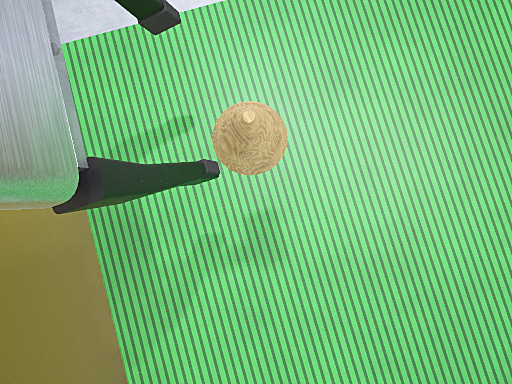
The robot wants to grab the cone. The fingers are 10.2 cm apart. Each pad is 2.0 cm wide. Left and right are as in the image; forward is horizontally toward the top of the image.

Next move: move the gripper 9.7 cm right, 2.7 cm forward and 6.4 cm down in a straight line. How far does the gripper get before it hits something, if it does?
All the way
